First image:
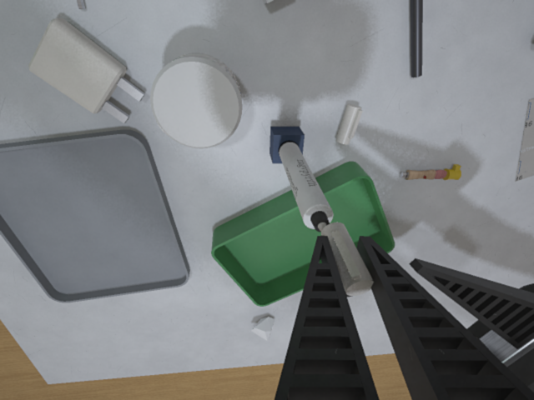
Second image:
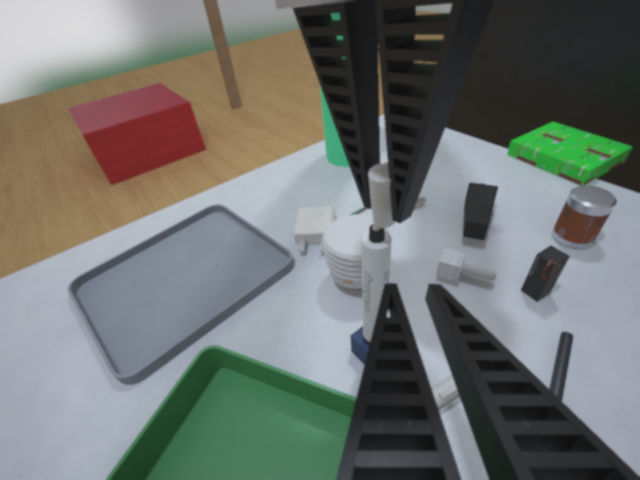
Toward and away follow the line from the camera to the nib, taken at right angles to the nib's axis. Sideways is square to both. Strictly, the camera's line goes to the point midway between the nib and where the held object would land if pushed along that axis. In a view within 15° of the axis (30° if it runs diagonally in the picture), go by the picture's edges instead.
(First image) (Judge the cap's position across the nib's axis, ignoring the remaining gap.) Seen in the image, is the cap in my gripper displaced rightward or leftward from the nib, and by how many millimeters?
Rightward, 3.9 mm
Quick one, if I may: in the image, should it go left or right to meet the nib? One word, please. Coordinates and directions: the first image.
left
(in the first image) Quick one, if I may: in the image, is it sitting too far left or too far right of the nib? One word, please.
right
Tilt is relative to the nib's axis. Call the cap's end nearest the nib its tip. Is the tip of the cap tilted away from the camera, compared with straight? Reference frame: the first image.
No
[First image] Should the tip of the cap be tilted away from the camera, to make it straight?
Yes
